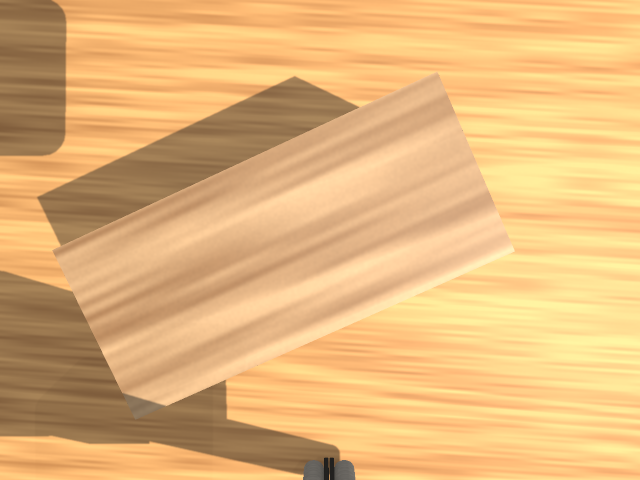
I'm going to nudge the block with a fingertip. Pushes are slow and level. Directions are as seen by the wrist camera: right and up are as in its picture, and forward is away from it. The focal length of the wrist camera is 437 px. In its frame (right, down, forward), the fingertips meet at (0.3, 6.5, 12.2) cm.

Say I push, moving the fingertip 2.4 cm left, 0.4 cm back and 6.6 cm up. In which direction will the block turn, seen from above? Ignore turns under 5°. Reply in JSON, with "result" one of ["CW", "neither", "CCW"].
{"result": "CW"}

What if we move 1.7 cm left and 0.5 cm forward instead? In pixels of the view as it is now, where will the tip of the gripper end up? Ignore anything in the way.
(271, 464)
